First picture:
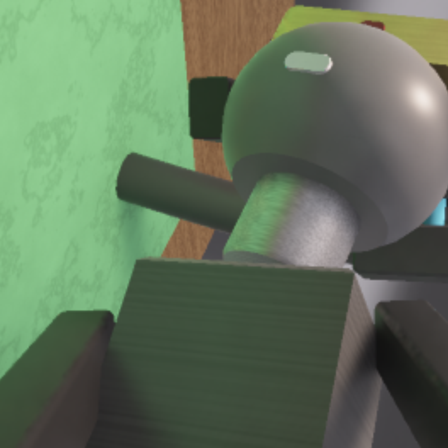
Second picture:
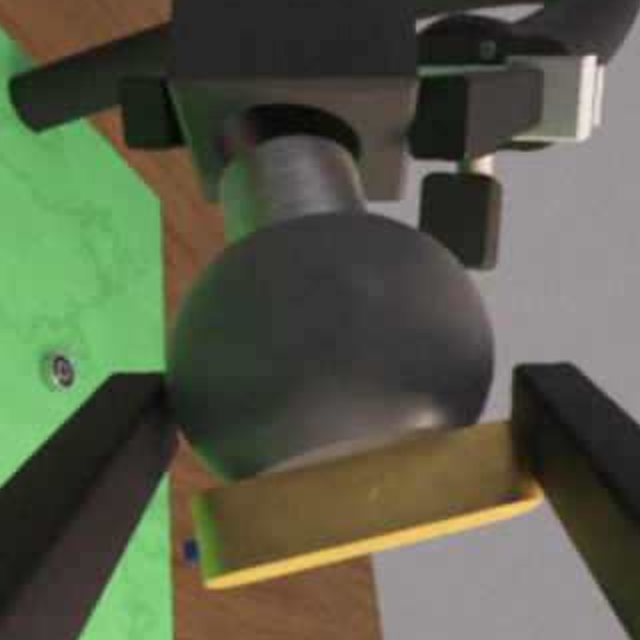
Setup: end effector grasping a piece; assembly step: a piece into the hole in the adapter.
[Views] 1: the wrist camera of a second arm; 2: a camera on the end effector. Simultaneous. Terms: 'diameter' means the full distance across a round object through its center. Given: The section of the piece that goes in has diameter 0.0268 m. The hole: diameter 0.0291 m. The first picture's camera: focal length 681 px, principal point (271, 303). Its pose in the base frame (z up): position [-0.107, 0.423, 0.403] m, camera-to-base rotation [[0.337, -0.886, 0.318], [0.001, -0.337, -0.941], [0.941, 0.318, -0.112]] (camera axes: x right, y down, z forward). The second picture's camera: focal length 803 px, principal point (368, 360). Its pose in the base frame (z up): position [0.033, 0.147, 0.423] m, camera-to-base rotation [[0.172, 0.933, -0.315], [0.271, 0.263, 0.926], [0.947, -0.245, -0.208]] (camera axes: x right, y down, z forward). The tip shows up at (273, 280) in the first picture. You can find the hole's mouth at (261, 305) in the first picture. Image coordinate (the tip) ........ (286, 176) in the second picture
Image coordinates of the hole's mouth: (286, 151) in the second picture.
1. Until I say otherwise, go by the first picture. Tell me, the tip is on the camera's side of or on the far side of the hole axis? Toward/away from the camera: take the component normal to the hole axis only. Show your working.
The first picture: tip at (273, 280), hole at (261, 305)
The second picture: tip at (286, 176), hole at (286, 151)
Let g be the gap along the axis, d the offset away from the first picture's camera, and s the offset to the right in the first picture
s ≈ 1.5 mm
In the first picture it looks 6.2 mm out along the axis: 0.93 g - 0.38 d = 6.2
In the second picture it looks 0.0 mm across the axis (right is positive): -0.44 d + 0.9 s = 0.0
Solving: g = 7.9 mm, d = 3.1 mm
Answer: Far side
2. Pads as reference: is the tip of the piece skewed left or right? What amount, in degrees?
Left, 12 deg
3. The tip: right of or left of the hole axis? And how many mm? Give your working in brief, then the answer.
Tip at (273, 280), hole at (261, 305)
Gap along the axis ≈ 7.9 mm
Pushed straight in, it lands at (266, 311)
Its miss has a component of 6.5 px right
Scale that way ≈ 4.49 px/mm
Offset = 6.5 / 4.49 = 1.4 mm
Answer: Right, 1.4 mm
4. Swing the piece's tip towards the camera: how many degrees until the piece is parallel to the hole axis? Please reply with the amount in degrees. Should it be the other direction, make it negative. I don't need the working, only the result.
5
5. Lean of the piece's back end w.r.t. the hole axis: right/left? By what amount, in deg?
Right, 11 deg
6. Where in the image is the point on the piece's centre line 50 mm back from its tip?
(353, 109)
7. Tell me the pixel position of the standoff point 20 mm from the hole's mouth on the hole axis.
(279, 227)
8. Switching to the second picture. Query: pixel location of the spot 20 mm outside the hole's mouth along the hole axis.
(286, 239)
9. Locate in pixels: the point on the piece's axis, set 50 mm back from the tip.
(345, 418)
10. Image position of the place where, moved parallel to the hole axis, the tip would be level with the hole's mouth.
(286, 141)
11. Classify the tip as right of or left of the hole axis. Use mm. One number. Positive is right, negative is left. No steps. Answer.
0.0
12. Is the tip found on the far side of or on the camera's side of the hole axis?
Camera's side
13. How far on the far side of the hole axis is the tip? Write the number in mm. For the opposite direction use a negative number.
-3.3
